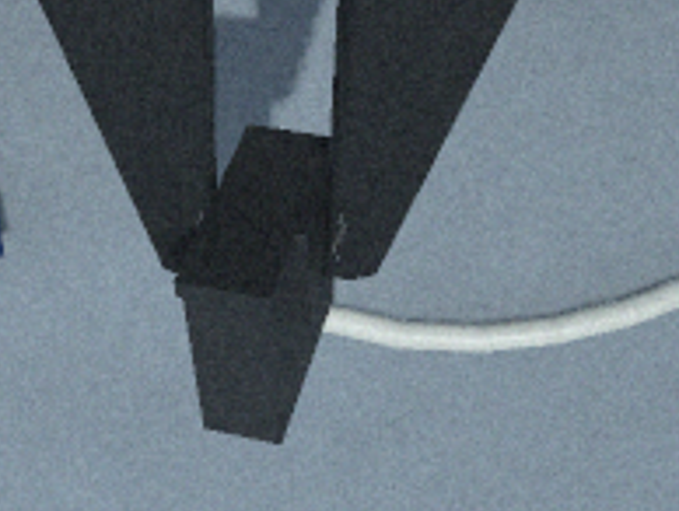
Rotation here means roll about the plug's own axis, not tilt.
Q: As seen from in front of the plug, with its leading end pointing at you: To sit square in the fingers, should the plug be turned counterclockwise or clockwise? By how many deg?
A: Clockwise, 15.7°

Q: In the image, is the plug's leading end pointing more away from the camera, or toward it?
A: Away

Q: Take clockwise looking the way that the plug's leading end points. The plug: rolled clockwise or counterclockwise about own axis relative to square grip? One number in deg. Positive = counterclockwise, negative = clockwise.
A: -15.7
